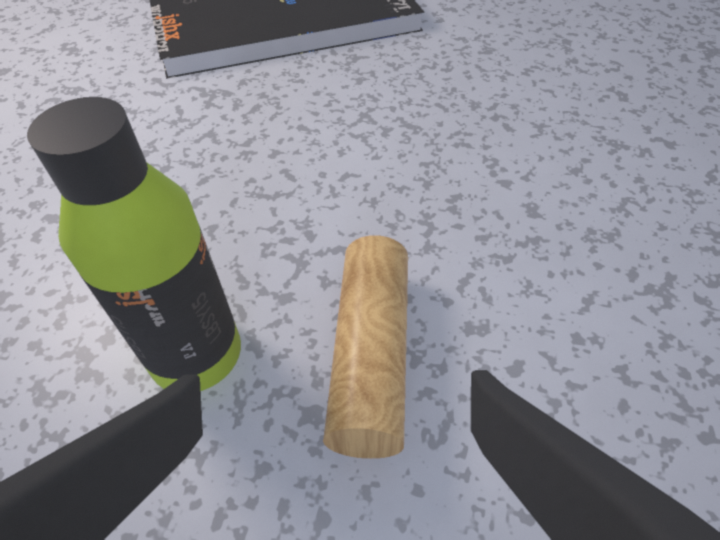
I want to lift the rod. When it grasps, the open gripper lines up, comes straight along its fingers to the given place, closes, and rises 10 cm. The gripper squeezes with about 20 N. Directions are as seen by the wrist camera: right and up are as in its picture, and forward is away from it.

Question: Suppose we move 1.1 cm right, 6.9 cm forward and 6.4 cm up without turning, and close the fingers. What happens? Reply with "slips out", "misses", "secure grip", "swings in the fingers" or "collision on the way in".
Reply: misses

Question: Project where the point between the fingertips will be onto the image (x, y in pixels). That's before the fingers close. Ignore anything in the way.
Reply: (367, 225)

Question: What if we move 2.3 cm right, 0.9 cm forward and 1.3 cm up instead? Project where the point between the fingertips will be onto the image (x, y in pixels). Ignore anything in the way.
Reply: (404, 359)

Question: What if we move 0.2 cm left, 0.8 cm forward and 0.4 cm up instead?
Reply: (331, 386)

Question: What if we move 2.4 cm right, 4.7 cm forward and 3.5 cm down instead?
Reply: (400, 460)

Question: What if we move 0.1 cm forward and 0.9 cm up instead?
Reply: (335, 376)
